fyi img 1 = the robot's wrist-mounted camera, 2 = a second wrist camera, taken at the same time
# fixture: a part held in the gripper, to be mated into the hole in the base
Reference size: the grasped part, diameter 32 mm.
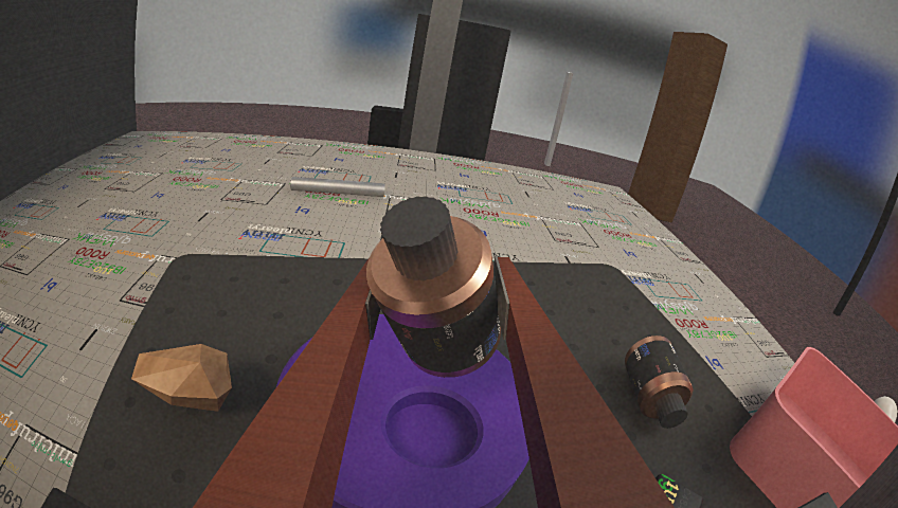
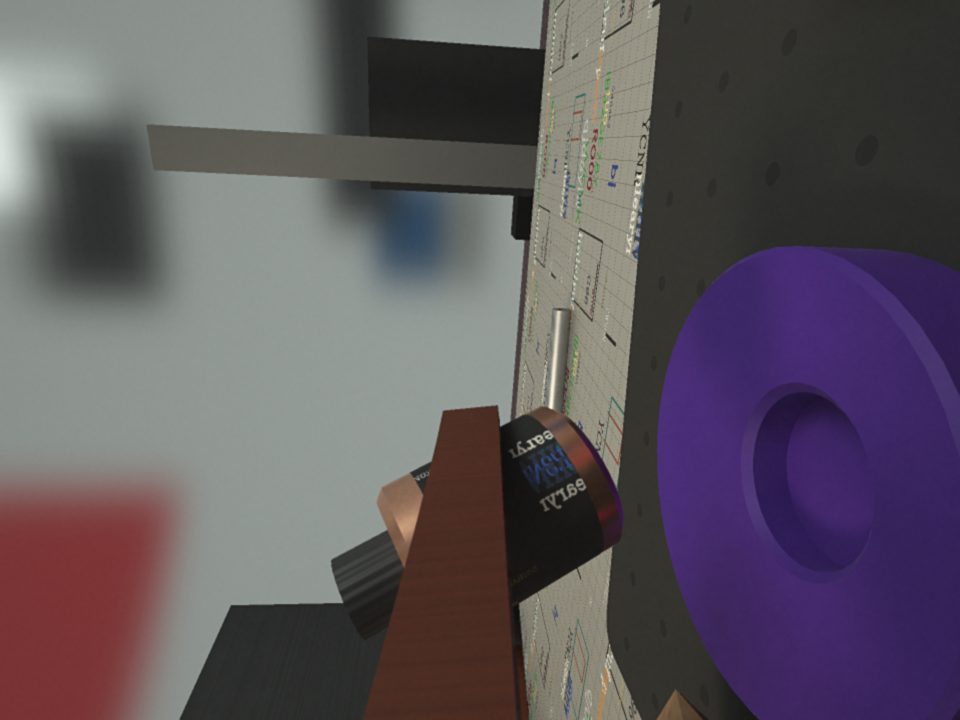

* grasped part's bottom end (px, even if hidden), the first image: [452, 335]
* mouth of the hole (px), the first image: [432, 424]
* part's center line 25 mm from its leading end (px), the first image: [437, 291]
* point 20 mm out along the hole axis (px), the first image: [440, 393]
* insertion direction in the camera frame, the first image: [-0.17, 0.86, 0.48]
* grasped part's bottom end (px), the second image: [581, 469]
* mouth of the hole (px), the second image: [795, 479]
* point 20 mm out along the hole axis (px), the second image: [706, 479]
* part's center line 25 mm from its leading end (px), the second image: [478, 527]
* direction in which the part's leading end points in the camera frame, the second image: [0.88, -0.41, 0.25]
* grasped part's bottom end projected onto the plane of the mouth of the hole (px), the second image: [786, 470]
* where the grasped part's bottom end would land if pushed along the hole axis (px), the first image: [432, 417]

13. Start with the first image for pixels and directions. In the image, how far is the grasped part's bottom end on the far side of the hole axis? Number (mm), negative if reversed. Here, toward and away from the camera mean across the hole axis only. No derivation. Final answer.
3.4

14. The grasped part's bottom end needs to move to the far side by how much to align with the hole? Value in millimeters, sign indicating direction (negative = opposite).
-3.4

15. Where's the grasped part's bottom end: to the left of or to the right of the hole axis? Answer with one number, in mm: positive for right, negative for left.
-0.8

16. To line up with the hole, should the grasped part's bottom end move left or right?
right

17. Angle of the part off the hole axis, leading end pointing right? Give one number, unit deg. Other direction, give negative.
15

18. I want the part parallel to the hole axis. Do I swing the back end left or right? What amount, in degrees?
right, 15°

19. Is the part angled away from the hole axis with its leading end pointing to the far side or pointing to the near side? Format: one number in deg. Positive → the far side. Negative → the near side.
23

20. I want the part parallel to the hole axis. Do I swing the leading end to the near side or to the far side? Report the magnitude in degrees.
near side, 23°
